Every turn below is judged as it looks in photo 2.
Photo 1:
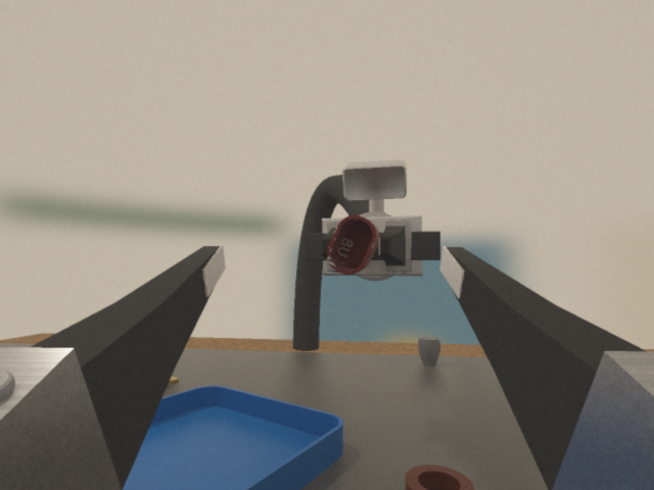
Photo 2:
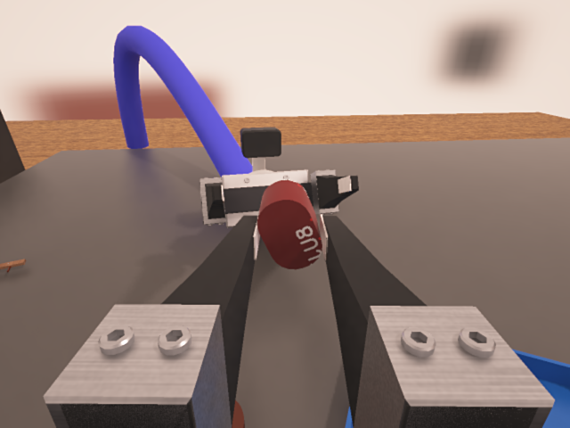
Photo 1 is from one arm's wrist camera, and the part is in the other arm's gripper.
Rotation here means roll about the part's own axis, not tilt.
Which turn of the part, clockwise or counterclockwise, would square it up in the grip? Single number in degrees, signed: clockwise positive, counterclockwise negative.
24
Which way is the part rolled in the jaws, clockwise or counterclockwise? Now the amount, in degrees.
24° counterclockwise
